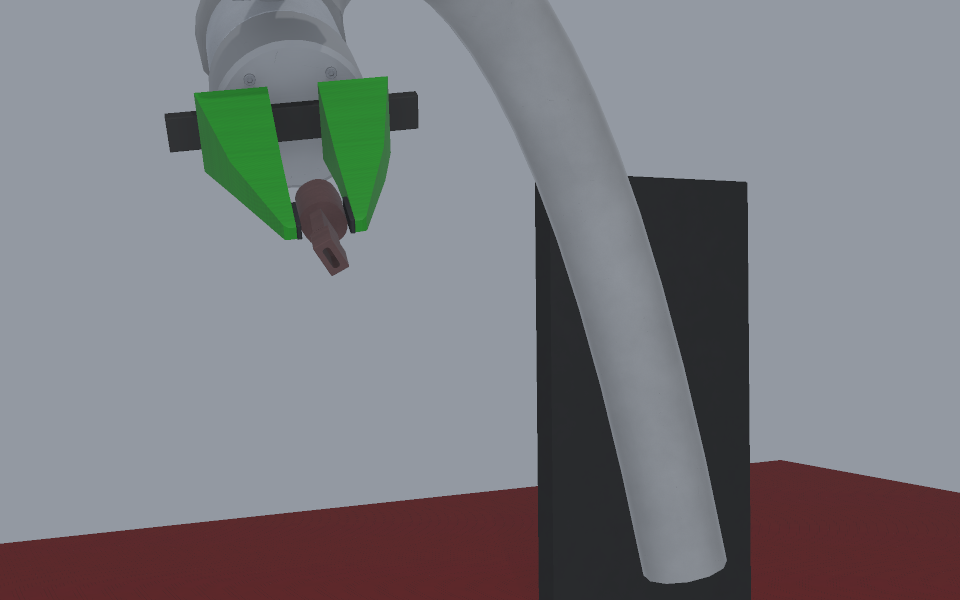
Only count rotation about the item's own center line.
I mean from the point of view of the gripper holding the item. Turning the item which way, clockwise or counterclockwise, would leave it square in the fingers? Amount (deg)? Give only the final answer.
counterclockwise, 26.3°
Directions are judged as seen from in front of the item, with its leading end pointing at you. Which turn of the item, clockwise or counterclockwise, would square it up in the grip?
clockwise
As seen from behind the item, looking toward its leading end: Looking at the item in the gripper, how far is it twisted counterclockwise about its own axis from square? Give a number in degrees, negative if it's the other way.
-26.3
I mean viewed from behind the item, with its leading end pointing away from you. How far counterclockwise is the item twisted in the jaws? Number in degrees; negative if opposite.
-26.3
